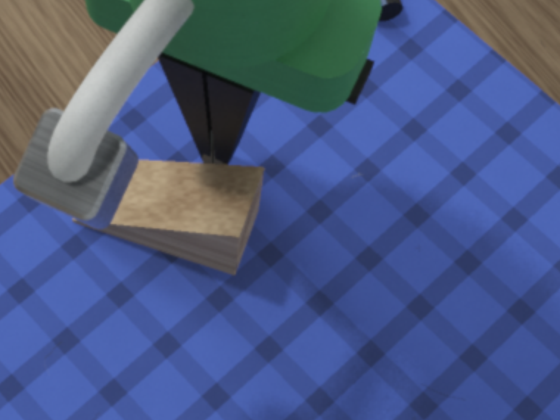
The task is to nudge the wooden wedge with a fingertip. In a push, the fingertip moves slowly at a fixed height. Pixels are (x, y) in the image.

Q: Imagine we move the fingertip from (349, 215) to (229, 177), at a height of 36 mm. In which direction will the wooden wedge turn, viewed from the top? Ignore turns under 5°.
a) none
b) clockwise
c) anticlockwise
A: c
